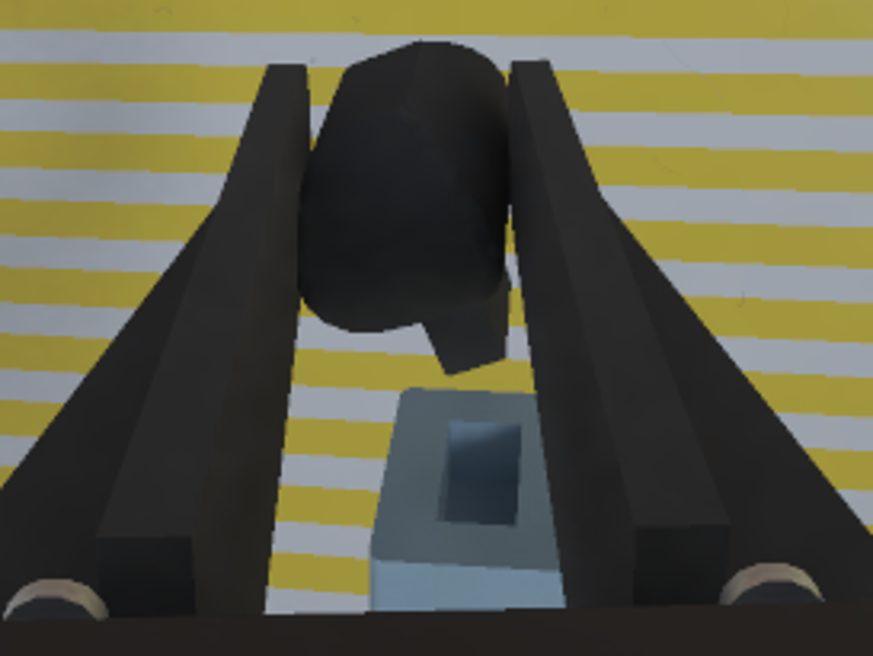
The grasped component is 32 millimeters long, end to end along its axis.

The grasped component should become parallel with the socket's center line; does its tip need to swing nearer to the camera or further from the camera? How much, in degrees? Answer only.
1° further
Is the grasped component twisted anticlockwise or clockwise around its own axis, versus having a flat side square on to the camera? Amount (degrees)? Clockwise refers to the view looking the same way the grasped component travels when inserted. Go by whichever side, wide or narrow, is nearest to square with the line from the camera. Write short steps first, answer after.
Across its tip, its midline runs from (454, 337) to (508, 319)
Square to the camera, that would run from (454, 341) to (508, 315)
So it's rolled about 16° clockwise
Answer: 16° clockwise
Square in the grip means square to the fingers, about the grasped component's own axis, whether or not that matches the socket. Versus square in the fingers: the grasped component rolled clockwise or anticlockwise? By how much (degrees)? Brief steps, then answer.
Across its tip, its midline runs from (454, 337) to (508, 319)
Square in the fingers, that would run from (454, 339) to (508, 317)
So it's rolled about 7° clockwise
Answer: 7° clockwise
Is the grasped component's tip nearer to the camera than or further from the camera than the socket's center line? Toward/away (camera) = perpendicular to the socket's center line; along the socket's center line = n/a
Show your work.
Tip at (481, 328), socket at (480, 470)
Gap along the axis ≈ 17.0 mm
Pushed straight in, it lands at (481, 457)
Its miss has a component of 12.9 px further from the camera
Scale that way ≈ 5.4 px/mm
Offset = 12.9 / 5.4 = 2.4 mm
Answer: Further
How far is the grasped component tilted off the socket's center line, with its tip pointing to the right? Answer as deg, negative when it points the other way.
22
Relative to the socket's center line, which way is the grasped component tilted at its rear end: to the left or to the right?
Left
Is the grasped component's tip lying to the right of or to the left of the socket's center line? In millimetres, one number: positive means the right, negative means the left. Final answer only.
0.0
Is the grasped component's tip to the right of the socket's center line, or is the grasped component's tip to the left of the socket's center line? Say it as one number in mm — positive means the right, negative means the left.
0.0
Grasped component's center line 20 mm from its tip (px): (414, 178)
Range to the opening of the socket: 17.7 cm
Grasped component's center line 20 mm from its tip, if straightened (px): (481, 167)
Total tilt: 22°
